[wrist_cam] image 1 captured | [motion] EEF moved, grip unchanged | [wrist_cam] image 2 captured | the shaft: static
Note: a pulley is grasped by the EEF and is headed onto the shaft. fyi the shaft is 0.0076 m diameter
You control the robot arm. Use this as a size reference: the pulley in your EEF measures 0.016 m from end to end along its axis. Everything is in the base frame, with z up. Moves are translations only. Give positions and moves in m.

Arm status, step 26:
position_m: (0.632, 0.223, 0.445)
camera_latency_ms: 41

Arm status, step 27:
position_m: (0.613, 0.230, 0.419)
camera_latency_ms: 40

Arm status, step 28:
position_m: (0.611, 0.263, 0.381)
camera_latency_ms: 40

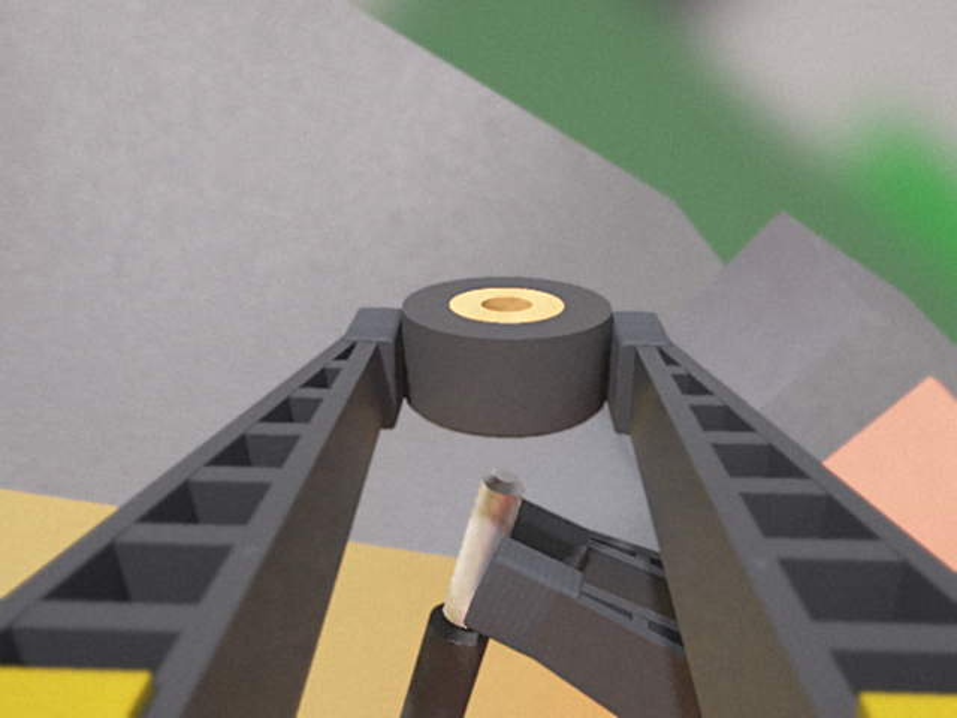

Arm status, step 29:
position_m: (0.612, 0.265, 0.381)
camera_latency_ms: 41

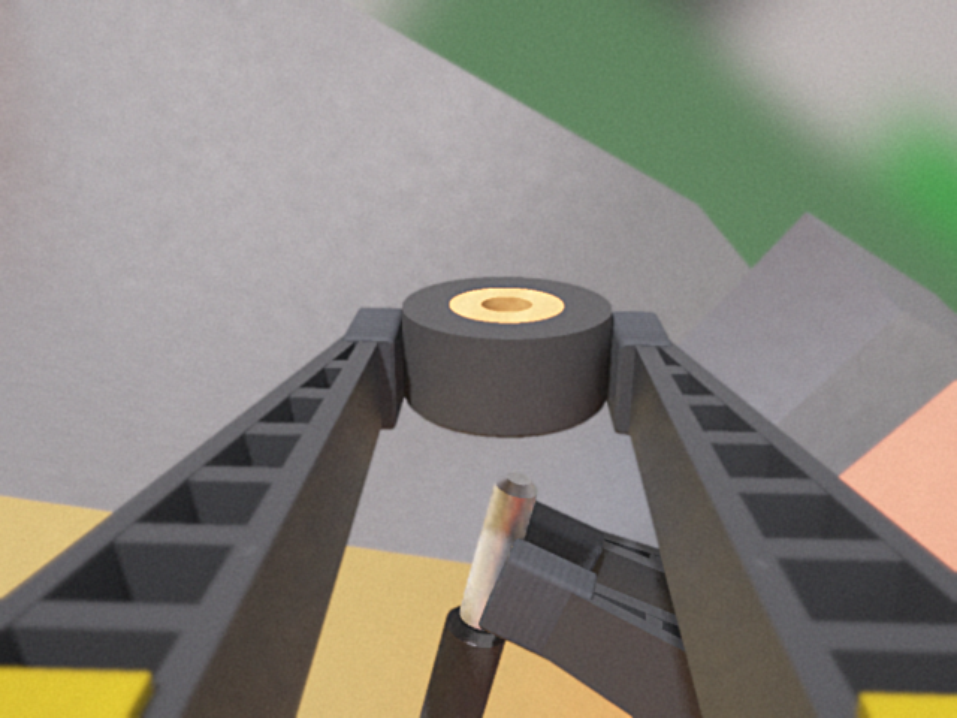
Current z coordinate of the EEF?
0.381
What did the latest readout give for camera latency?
41 ms
